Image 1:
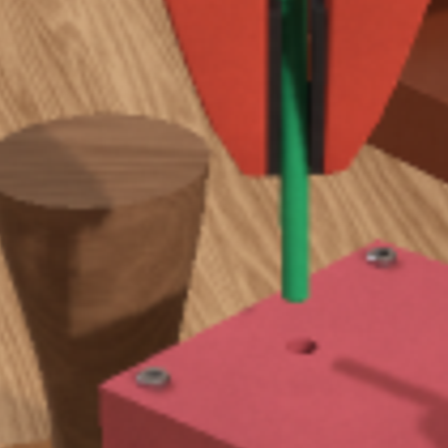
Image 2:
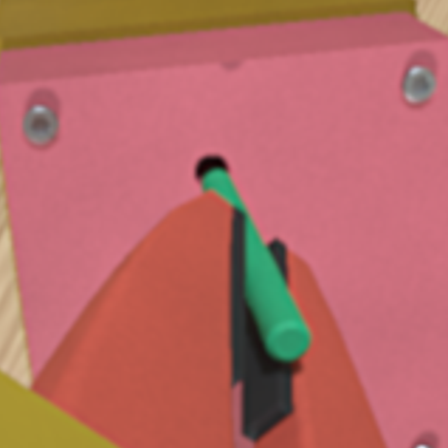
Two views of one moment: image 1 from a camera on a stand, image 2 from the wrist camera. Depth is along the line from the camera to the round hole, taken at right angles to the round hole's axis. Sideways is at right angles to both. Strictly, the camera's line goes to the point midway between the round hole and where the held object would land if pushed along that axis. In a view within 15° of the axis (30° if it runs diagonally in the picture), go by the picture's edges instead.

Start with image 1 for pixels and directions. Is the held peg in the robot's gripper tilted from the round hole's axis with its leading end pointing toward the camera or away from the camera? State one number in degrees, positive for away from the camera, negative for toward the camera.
0
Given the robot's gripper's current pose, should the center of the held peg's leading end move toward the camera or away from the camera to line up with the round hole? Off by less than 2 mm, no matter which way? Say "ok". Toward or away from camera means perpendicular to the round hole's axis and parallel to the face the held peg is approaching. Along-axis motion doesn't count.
ok
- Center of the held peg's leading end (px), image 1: [296, 298]
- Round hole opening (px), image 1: [301, 346]
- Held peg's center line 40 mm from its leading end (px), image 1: [291, 28]
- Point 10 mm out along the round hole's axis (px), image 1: [301, 283]
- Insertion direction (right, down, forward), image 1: [0.05, 0.82, 0.57]
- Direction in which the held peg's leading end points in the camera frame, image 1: [0.06, 0.82, 0.57]
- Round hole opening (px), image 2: [211, 171]
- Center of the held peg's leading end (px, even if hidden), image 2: [216, 184]
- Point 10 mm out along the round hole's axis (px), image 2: [223, 195]
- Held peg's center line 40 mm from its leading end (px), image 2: [278, 318]
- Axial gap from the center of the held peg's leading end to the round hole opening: 7.6 mm
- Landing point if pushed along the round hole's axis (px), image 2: [208, 166]
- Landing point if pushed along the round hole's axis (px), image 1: [296, 346]
